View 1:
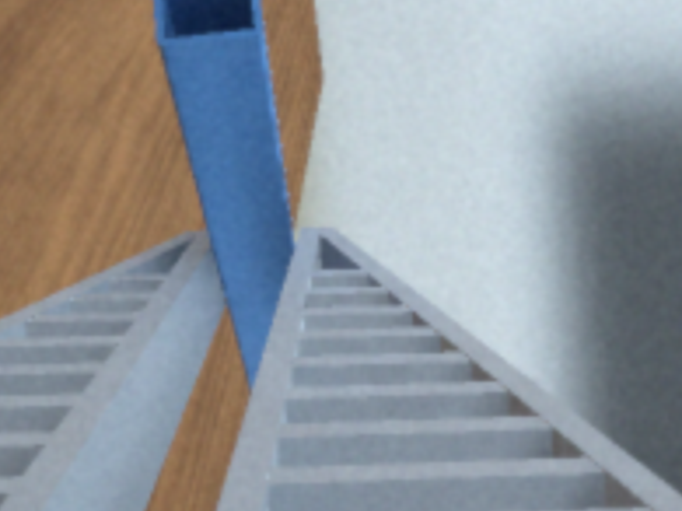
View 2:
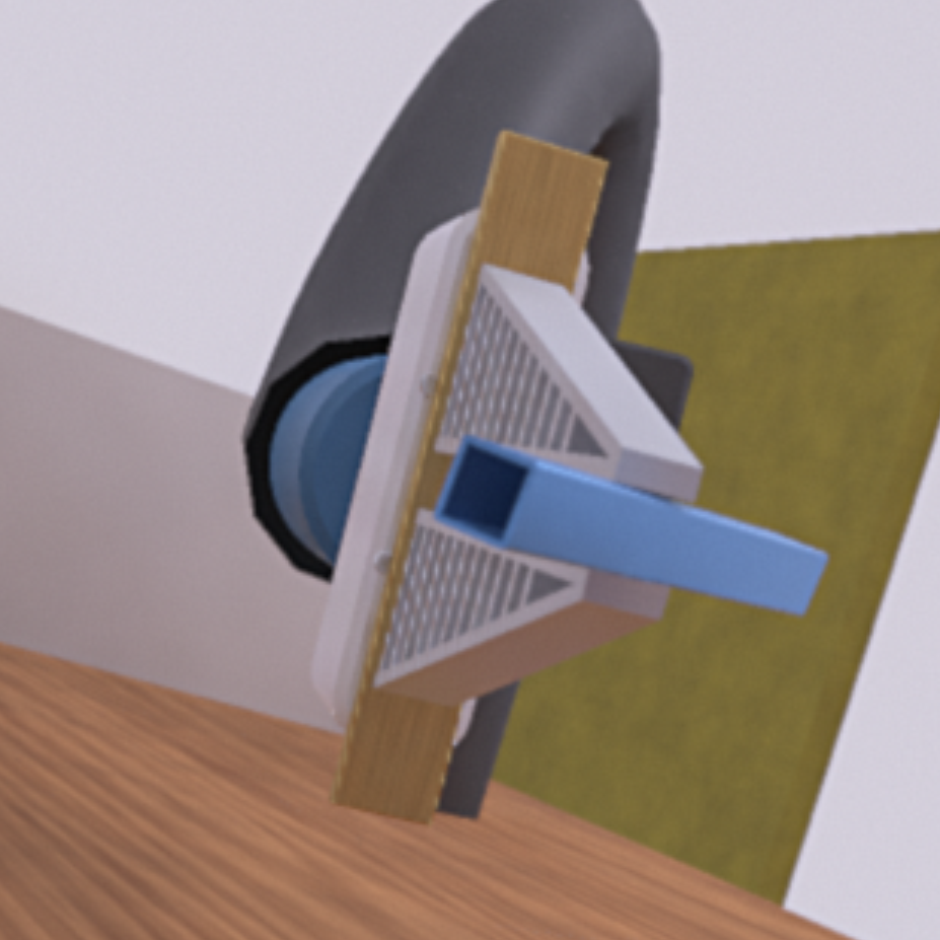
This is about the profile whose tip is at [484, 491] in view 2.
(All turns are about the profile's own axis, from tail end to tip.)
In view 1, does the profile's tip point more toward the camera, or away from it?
away

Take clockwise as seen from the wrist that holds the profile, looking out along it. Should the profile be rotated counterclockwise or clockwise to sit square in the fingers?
clockwise
